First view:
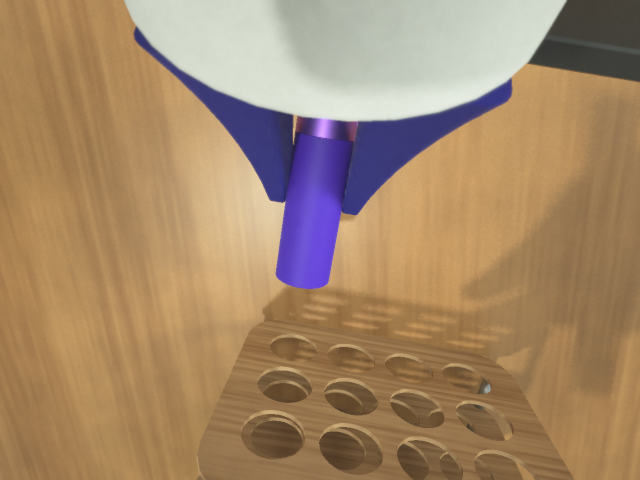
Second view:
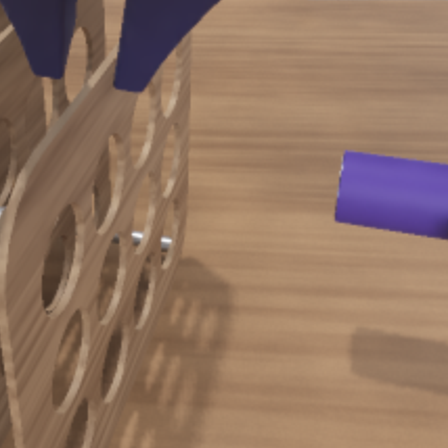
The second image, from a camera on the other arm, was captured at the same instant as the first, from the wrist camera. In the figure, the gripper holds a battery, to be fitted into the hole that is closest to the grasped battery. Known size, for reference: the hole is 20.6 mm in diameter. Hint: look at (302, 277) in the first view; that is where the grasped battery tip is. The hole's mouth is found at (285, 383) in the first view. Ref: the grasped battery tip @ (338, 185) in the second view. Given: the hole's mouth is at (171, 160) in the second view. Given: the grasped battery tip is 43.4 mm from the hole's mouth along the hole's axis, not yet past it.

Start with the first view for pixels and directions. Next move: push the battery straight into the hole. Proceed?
Yes. It's lined up and straight, so push it straight in.
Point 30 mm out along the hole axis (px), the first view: (296, 312)
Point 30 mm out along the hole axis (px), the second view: (284, 177)
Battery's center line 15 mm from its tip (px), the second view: (401, 195)
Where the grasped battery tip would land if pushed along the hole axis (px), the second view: (171, 160)
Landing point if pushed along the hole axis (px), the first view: (285, 383)
